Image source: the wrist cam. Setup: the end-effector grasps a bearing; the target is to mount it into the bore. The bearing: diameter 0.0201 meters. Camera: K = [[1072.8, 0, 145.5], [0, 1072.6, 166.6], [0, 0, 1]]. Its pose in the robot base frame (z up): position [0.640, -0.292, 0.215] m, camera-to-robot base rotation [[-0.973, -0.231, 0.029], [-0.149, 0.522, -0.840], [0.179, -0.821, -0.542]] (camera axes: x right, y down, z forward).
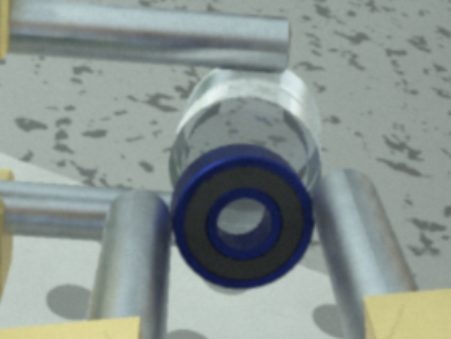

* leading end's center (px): [238, 209]
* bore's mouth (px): [244, 169]
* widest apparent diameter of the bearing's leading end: 137 px
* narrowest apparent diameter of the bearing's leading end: 128 px
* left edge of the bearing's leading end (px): [170, 202]
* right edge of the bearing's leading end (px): [305, 216]
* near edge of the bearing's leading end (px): [247, 143]
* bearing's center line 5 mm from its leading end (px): [242, 220]
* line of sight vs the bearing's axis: 20°
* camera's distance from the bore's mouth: 17.3 cm
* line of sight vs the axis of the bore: 21°
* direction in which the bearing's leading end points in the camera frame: [-0.05, -0.29, 0.96]
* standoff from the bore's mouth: 1.7 cm
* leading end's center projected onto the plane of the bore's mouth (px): [244, 169]
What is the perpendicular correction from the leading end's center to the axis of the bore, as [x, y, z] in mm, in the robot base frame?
[0.0, 0.0, 0.0]
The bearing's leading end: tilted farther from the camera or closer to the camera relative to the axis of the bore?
farther
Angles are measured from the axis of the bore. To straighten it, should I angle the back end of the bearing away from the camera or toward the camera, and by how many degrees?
Away from the camera, 5 degrees
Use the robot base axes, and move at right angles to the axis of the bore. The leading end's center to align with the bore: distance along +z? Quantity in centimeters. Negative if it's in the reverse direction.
0.0
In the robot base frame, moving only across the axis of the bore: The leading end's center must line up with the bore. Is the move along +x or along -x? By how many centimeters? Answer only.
0.0 cm
